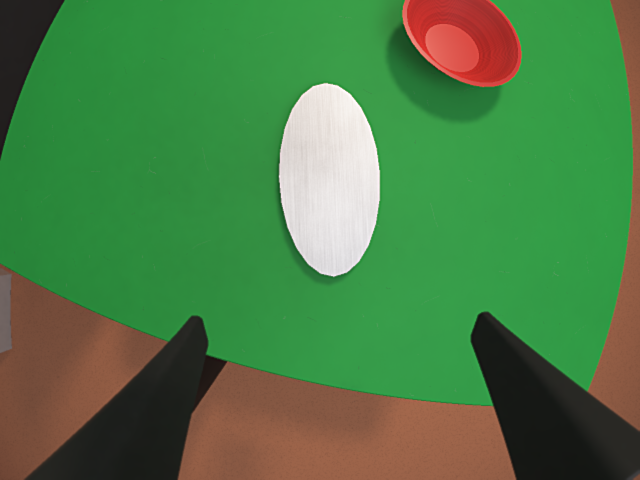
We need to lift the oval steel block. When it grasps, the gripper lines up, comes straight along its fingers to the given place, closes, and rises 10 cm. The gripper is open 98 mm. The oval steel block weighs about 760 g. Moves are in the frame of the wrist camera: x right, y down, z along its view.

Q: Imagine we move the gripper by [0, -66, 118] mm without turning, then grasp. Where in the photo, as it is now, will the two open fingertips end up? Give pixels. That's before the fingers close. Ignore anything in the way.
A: [262, 192] and [398, 193]

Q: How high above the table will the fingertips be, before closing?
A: 9 mm

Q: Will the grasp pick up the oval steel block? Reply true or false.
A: true
